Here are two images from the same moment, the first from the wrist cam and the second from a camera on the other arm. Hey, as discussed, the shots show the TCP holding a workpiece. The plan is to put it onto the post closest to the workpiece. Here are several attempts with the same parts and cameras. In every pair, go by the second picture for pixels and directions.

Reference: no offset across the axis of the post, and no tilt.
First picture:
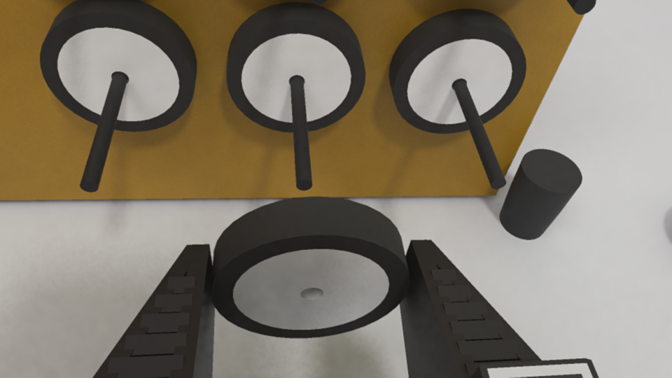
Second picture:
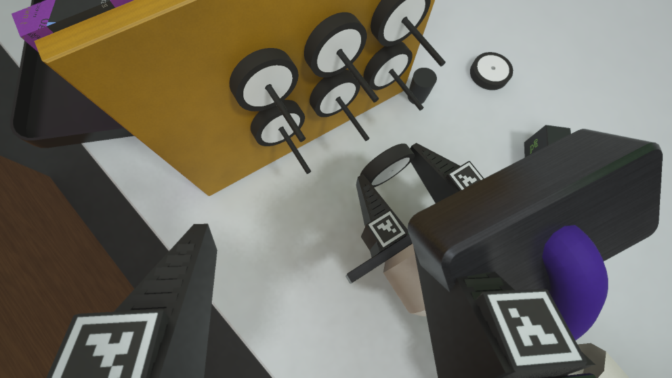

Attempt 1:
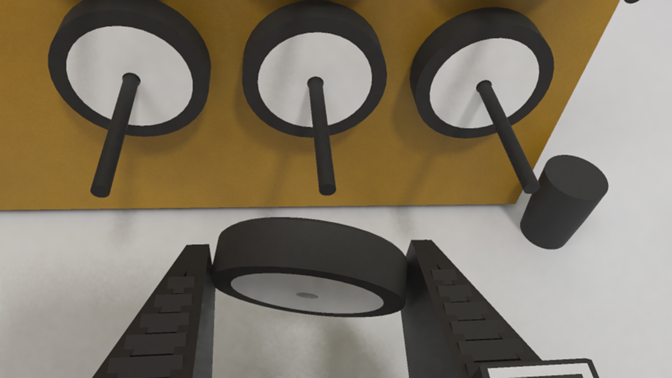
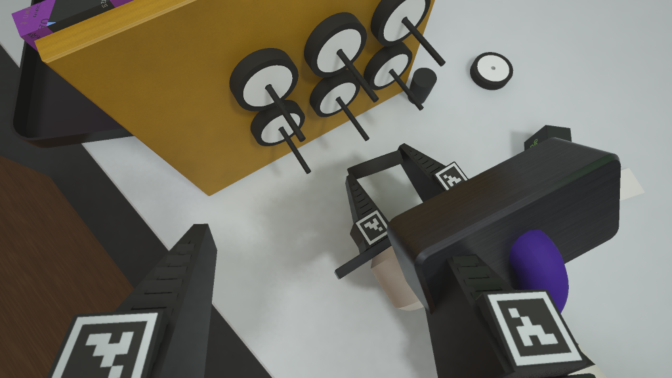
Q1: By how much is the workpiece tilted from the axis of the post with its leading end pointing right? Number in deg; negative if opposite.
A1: +16
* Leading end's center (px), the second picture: (372, 159)
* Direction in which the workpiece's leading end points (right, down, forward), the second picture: [-0.34, -0.94, -0.03]

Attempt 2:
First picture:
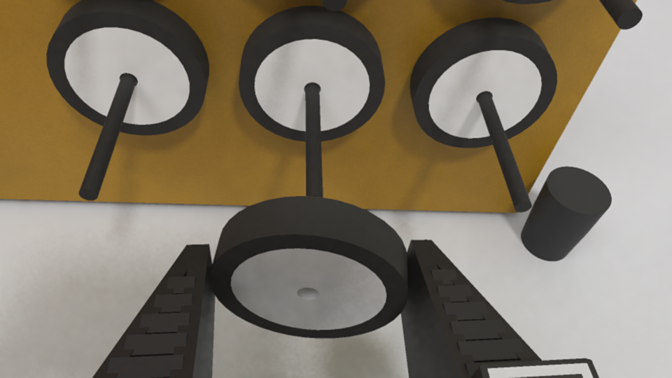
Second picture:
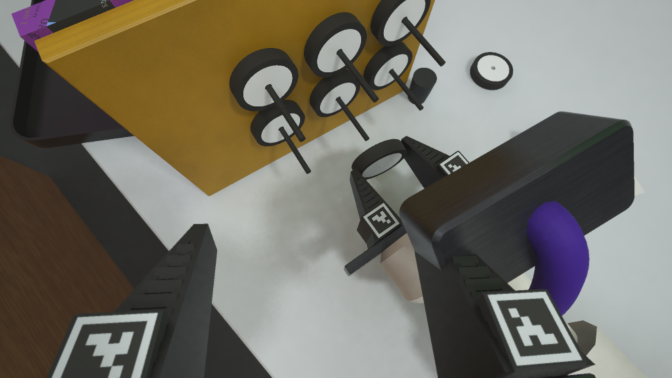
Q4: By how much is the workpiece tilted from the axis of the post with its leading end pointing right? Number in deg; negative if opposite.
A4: +6
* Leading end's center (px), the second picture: (375, 154)
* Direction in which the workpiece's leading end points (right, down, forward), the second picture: [-0.43, -0.86, 0.28]
